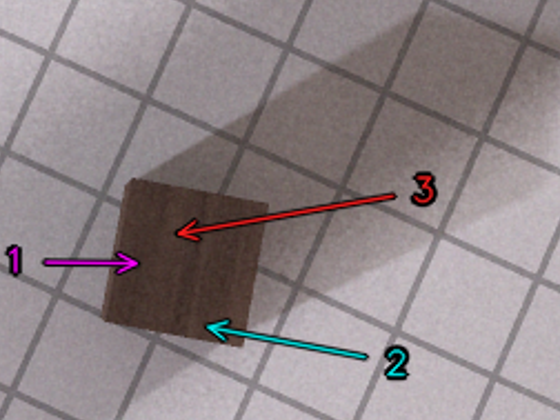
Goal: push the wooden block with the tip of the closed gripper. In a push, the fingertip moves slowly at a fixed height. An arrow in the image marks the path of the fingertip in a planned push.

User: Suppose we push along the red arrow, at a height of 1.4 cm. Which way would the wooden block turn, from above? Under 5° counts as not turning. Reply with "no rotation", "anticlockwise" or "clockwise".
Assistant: anticlockwise
